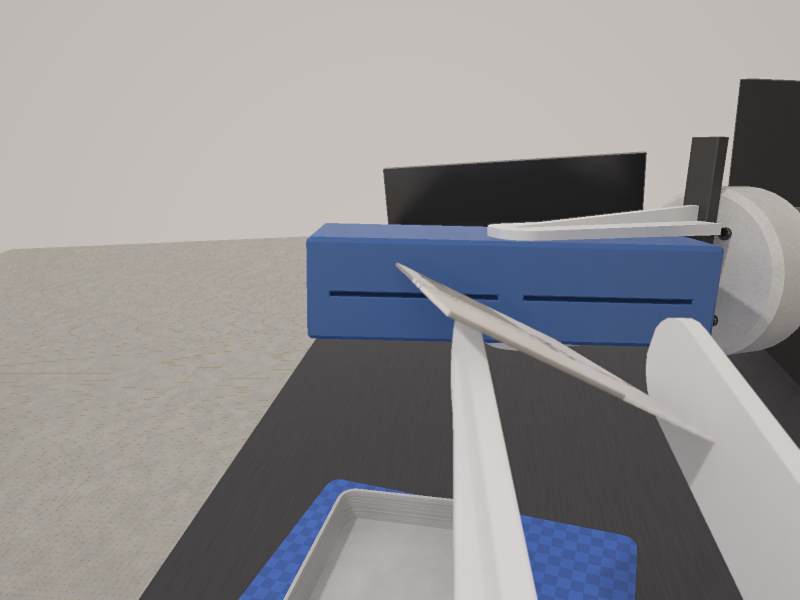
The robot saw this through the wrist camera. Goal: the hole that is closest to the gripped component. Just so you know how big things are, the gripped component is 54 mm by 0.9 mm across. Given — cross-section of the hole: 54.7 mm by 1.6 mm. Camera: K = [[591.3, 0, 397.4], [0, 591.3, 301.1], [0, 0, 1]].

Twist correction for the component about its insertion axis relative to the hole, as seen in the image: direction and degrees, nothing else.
counterclockwise 25°
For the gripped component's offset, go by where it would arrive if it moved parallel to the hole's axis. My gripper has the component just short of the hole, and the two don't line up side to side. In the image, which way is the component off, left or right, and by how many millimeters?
Right, 18.3 mm
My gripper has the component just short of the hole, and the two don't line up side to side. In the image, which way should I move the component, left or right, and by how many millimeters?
Left, 18.3 mm
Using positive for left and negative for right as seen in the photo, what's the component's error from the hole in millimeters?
-18.3 mm
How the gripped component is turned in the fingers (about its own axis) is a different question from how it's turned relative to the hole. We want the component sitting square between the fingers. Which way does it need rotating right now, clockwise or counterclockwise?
It needs rotating counterclockwise, by 25°.
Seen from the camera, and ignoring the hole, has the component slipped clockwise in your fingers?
Yes
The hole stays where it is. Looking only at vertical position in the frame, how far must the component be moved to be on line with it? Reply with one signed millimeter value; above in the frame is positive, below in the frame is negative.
-1.0 mm
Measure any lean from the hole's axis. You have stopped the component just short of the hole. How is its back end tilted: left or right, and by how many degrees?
Right, 6°
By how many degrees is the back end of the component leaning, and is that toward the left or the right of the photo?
6°, toward the right.
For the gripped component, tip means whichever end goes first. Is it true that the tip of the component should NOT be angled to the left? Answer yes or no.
yes
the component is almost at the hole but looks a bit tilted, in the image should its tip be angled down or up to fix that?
its tip should be angled up.
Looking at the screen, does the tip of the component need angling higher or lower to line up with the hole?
Higher
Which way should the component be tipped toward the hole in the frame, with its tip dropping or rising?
rising
